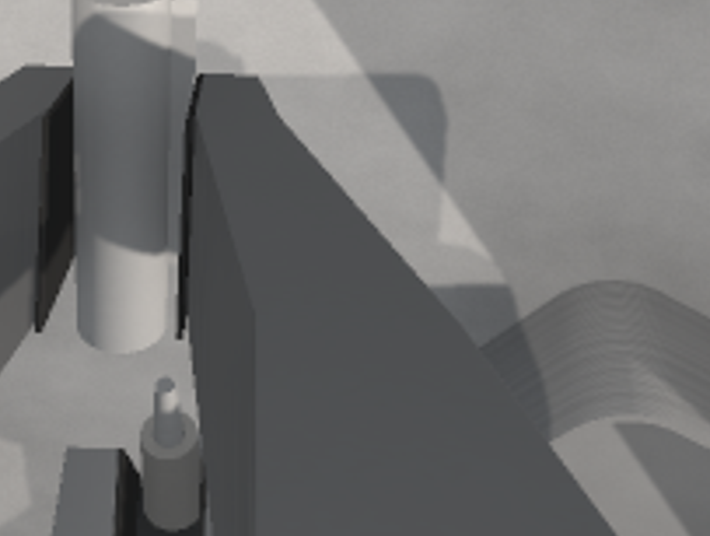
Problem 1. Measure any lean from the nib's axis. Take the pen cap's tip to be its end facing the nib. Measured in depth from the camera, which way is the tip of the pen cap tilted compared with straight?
Toward the camera
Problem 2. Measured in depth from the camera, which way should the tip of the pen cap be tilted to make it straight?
Away from the camera
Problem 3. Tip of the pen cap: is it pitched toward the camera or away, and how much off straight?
Toward, 8°
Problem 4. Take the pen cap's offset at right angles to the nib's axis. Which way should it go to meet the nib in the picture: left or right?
Right
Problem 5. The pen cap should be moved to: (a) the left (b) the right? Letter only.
b
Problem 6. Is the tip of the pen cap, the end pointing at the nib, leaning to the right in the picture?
No
